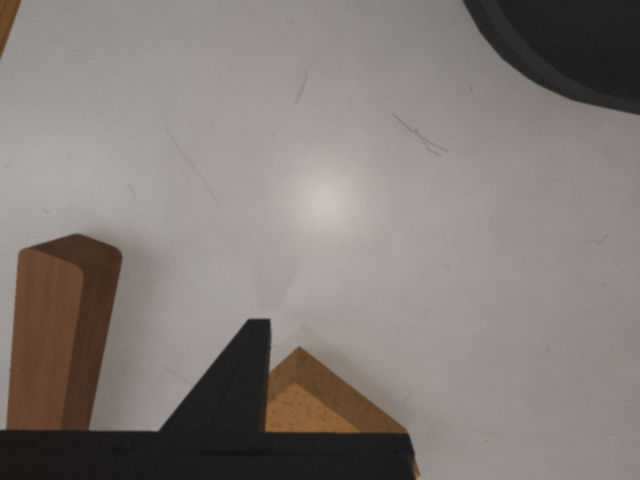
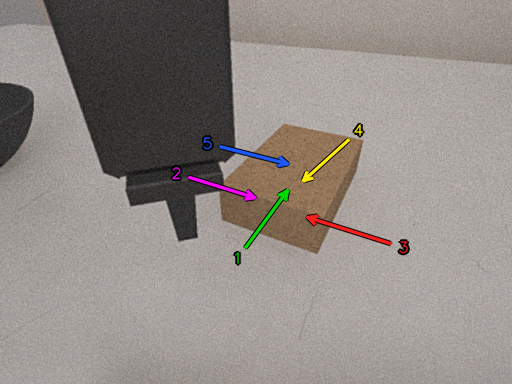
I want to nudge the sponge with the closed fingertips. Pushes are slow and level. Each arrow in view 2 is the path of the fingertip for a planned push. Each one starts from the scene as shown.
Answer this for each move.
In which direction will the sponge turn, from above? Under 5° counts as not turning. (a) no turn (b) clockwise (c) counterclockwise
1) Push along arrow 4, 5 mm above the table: a
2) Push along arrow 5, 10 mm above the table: b
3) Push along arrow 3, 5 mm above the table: b
